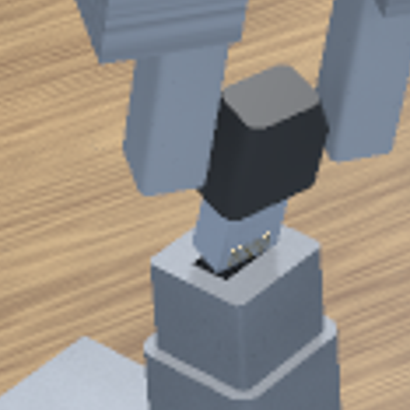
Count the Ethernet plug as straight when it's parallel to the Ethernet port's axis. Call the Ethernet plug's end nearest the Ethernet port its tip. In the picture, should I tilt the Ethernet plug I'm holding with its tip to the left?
No
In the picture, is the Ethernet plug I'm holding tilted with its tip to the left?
Yes
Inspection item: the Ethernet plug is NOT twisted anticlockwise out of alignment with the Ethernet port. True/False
True
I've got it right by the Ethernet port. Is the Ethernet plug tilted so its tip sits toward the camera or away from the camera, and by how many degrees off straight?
Tip away from the camera, 12.6°
